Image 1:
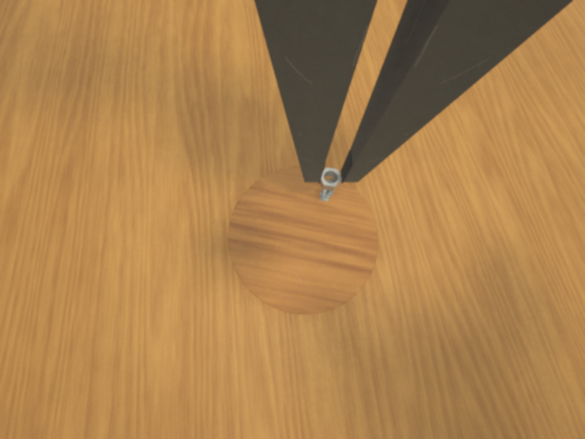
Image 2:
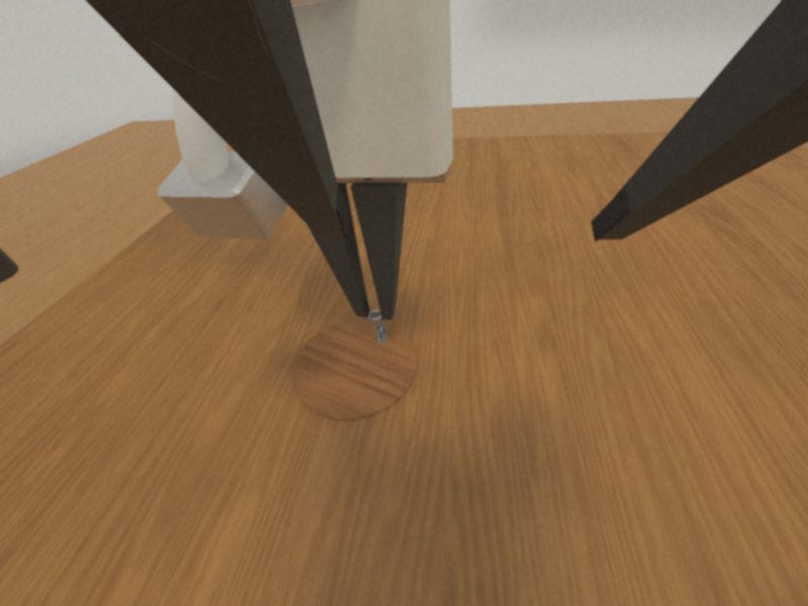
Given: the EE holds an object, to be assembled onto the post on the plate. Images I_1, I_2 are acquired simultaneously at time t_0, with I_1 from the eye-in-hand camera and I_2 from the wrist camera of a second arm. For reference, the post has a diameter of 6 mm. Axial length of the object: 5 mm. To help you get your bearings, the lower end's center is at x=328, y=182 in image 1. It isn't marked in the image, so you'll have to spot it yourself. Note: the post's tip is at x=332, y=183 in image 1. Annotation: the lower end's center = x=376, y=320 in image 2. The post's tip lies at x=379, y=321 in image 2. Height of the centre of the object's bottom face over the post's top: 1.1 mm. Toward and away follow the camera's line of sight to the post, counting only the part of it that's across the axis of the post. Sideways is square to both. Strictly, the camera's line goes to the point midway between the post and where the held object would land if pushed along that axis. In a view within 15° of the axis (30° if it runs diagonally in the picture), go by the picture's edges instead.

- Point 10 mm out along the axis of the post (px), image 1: x=337, y=173
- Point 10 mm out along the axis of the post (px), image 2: x=377, y=311
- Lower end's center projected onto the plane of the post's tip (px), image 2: x=376, y=321
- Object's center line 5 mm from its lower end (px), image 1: x=330, y=177
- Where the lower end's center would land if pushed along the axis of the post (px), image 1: x=328, y=183
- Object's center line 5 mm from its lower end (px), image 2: x=375, y=314
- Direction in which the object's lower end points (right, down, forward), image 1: [0.00, 0.31, 0.95]
